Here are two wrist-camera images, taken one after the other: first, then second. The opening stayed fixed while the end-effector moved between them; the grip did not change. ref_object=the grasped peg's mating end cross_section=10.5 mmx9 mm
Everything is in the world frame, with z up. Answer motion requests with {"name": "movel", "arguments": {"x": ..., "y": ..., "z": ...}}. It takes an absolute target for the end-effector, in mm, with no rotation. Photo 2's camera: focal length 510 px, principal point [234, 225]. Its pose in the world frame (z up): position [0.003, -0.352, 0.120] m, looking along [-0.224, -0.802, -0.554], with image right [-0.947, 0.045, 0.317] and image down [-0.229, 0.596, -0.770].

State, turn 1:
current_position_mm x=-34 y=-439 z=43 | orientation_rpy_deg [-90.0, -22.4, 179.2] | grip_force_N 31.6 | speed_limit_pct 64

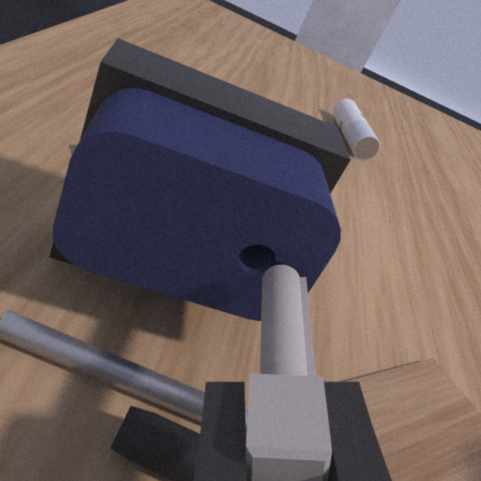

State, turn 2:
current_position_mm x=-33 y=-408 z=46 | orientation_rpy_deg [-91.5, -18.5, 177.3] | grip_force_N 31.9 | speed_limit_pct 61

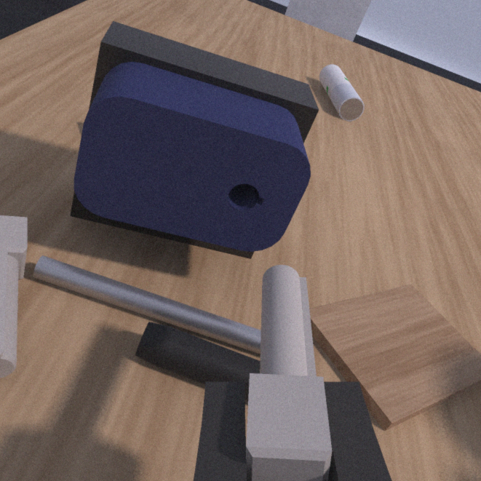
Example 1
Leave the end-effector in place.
{"name": "movel", "arguments": {"x": -33, "y": -408, "z": 46}}
